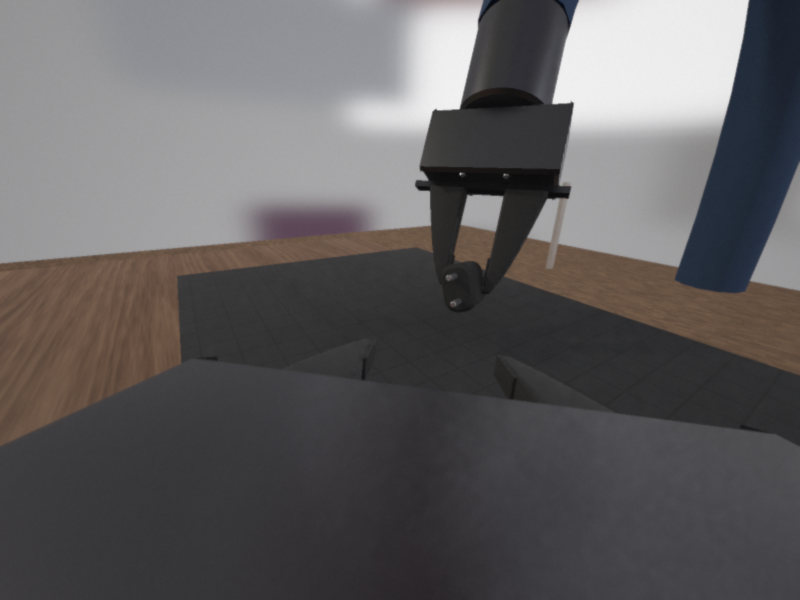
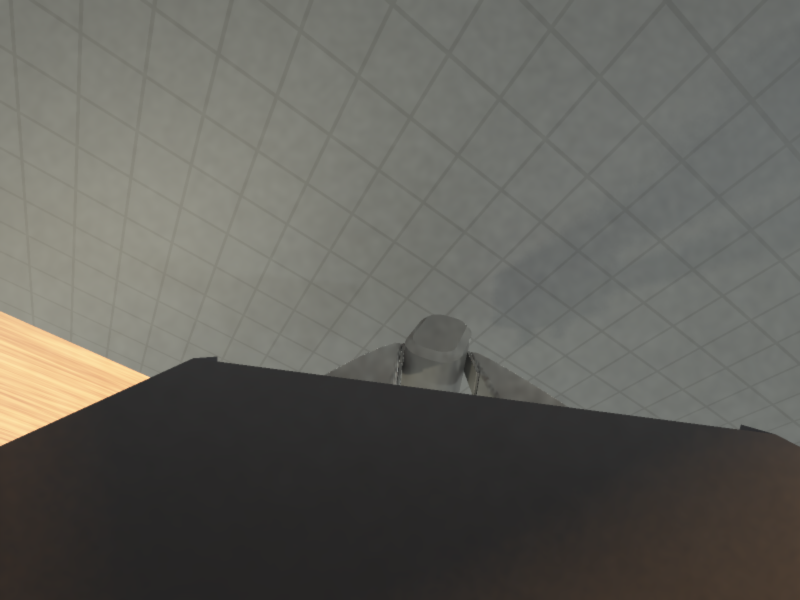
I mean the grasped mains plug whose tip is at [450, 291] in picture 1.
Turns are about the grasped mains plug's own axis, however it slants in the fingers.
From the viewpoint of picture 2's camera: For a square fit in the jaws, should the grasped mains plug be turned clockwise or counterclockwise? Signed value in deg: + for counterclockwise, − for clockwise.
18
